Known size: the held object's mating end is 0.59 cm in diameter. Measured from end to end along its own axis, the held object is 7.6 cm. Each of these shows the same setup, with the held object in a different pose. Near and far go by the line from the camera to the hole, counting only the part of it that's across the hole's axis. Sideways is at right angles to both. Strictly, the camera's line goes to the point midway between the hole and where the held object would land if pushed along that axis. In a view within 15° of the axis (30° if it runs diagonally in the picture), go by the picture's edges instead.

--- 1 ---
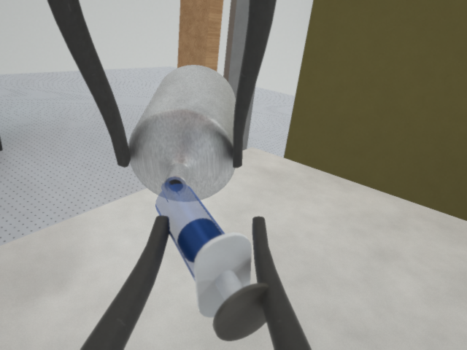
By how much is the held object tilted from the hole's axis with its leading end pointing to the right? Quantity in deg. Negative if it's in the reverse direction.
-26
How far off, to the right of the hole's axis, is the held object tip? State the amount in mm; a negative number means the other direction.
-4.0
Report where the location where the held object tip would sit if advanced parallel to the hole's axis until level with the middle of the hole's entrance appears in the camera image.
x=166, y=185
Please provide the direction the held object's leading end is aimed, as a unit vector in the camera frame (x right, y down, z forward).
[-0.46, -0.46, 0.76]

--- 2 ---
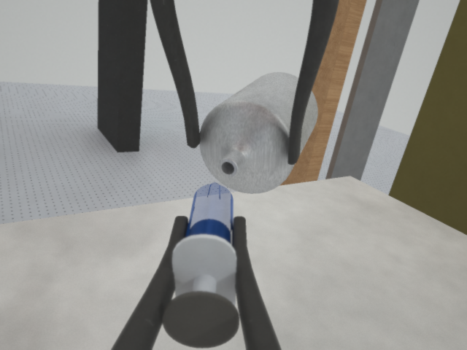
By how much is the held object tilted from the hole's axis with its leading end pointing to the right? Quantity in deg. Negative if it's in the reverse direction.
-17
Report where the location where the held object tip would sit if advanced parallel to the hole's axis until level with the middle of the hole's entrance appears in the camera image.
x=226, y=174
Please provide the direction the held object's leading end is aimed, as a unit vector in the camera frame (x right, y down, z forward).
[0.00, -0.46, 0.89]

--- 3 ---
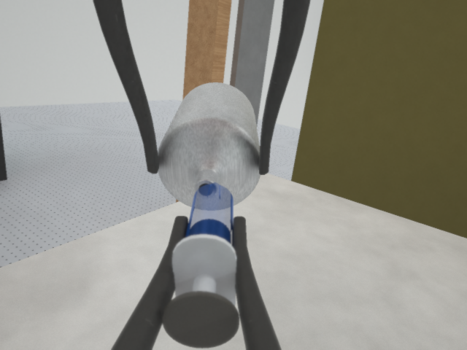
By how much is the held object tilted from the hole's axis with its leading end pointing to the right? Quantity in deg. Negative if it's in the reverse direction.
0
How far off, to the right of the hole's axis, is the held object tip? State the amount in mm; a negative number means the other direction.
4.1
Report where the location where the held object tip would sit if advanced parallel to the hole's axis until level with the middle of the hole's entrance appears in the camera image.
x=214, y=186
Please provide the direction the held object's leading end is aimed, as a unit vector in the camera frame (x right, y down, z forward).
[0.00, -0.46, 0.89]

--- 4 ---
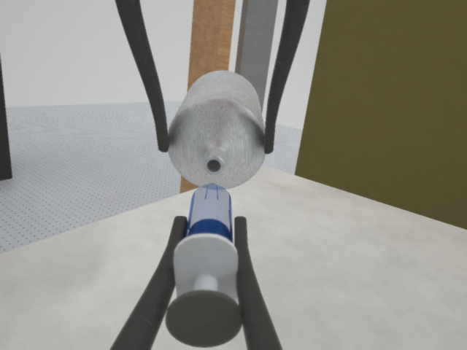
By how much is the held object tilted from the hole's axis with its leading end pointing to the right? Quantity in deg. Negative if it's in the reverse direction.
-2
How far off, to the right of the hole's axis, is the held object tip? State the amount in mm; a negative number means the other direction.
0.8
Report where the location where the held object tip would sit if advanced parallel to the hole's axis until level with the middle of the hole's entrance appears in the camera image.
x=214, y=174
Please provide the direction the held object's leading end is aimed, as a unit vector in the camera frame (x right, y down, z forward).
[-0.02, -0.45, 0.89]

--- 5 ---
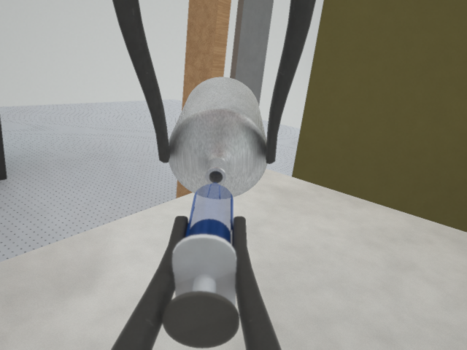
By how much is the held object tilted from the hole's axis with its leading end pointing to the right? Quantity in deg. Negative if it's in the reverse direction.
0
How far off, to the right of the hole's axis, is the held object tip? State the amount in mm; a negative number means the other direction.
0.0
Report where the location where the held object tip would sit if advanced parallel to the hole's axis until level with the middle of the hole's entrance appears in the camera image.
x=215, y=177
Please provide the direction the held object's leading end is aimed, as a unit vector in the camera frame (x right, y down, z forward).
[0.00, -0.46, 0.89]

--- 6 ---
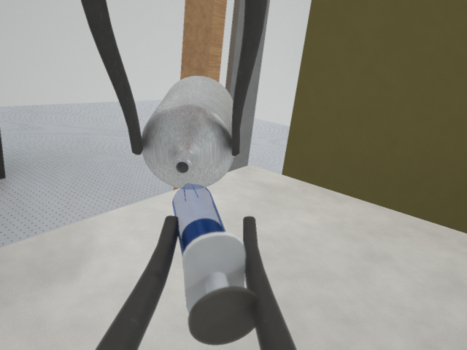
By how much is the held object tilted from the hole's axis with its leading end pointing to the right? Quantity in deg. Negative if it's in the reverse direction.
-14
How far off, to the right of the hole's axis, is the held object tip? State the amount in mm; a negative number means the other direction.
5.6
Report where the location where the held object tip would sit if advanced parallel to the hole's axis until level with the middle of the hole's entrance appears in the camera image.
x=194, y=163
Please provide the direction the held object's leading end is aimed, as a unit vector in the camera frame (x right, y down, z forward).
[-0.25, -0.45, 0.86]

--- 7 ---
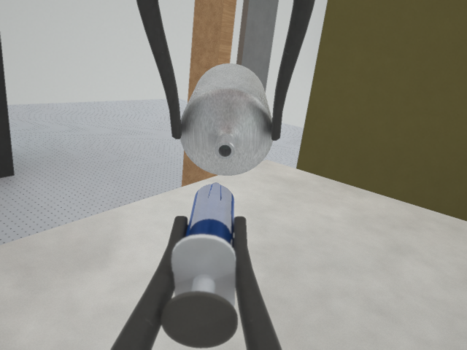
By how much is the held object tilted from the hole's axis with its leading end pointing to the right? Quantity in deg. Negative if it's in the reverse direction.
0
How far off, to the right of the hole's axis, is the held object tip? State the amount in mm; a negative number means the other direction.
-2.5
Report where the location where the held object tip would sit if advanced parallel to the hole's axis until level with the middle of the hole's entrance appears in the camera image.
x=219, y=161
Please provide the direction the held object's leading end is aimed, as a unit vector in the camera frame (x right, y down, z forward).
[0.02, -0.46, 0.89]

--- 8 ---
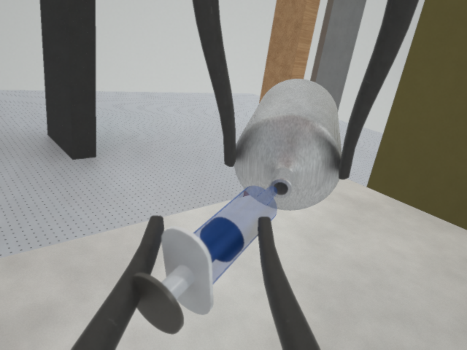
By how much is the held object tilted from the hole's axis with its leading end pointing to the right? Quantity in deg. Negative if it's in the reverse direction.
20
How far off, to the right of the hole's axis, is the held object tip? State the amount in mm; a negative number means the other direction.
-3.3
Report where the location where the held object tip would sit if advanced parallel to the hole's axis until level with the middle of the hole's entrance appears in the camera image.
x=273, y=187
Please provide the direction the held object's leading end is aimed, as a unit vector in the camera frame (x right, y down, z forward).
[0.55, -0.41, 0.73]
